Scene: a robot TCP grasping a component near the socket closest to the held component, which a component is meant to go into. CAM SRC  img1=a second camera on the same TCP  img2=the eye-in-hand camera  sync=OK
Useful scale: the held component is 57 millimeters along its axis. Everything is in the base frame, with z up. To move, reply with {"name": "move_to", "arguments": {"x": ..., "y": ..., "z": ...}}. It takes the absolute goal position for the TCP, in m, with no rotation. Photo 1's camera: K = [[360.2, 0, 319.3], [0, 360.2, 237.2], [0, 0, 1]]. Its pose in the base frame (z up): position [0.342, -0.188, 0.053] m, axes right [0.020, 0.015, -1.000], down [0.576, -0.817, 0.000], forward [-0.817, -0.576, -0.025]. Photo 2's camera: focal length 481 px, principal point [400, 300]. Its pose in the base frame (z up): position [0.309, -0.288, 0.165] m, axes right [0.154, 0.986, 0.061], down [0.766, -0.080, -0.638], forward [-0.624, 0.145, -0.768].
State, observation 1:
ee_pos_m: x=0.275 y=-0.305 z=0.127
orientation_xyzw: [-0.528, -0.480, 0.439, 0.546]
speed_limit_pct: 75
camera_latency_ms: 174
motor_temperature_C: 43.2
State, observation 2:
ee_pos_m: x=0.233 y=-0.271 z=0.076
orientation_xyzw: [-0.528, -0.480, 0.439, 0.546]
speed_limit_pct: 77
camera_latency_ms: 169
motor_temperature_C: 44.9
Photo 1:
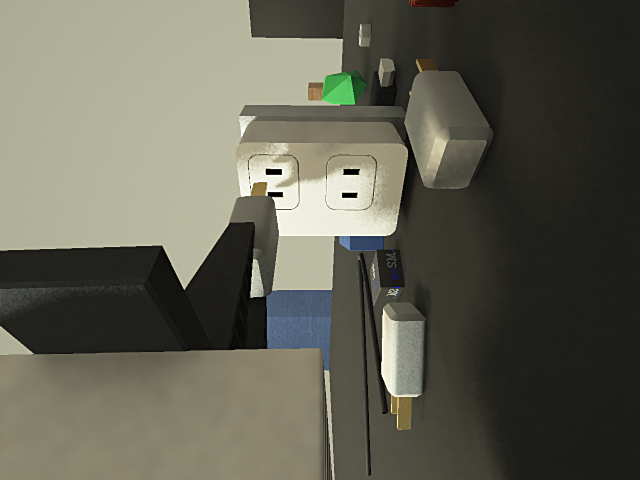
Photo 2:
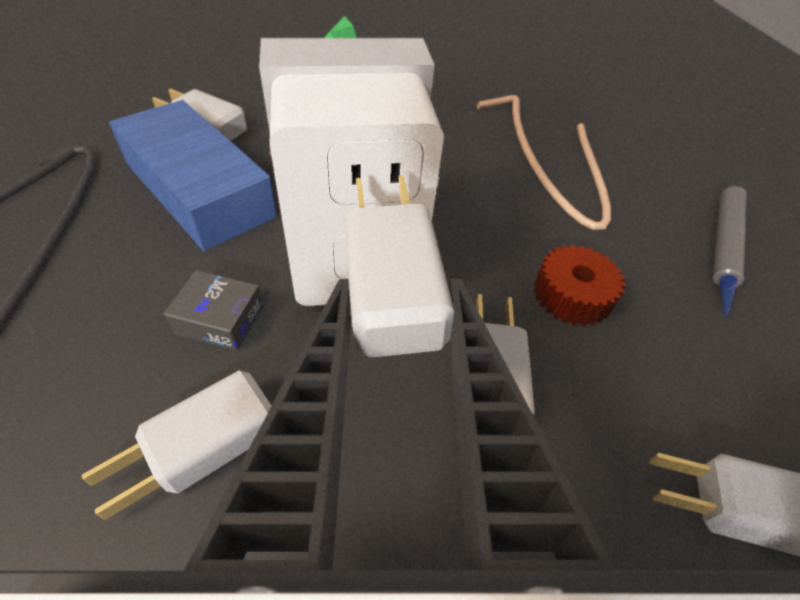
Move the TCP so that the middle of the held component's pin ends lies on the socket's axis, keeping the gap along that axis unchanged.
{"name": "move_to", "arguments": {"x": 0.233, "y": -0.271, "z": 0.071}}

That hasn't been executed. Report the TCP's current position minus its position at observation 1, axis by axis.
x=-0.042 y=0.034 z=-0.051

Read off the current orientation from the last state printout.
[-0.528, -0.480, 0.439, 0.546]

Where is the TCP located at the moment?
x=0.233 y=-0.271 z=0.076
